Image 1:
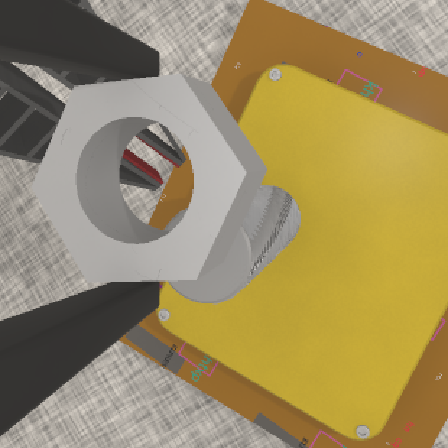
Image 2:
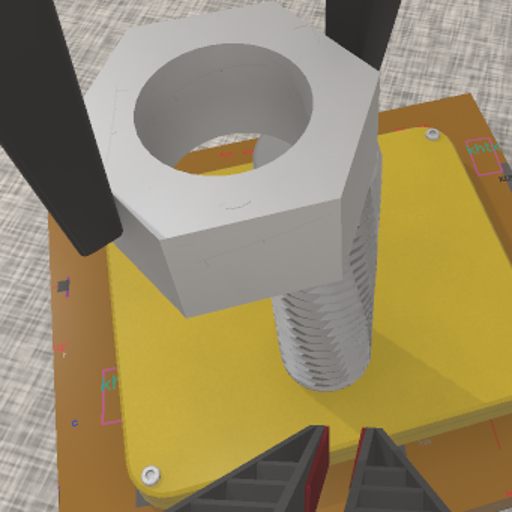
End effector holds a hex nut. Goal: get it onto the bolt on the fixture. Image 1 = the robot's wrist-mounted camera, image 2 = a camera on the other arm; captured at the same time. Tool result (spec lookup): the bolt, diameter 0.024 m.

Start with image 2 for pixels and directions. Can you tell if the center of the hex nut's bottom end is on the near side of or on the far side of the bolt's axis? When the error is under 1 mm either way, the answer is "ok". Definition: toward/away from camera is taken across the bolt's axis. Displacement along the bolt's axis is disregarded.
Near side
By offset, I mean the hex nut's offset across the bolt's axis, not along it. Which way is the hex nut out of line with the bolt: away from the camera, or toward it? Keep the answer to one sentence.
It is out of line toward the camera.
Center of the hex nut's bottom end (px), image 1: x=169, y=175
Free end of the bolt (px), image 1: x=203, y=255
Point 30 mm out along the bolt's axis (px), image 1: x=158, y=281
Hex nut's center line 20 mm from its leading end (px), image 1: x=134, y=180
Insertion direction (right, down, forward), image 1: [0.29, 0.00, 0.96]
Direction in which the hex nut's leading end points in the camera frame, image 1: [0.29, 0.01, 0.96]
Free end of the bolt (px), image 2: x=316, y=153
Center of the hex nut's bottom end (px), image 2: x=240, y=192
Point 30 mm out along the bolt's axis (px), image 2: x=311, y=28
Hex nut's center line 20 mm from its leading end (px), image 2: x=224, y=106
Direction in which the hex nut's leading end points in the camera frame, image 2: [0.01, 0.65, 0.76]
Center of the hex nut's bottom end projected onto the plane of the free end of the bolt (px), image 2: x=246, y=229
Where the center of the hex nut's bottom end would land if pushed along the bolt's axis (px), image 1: x=184, y=173
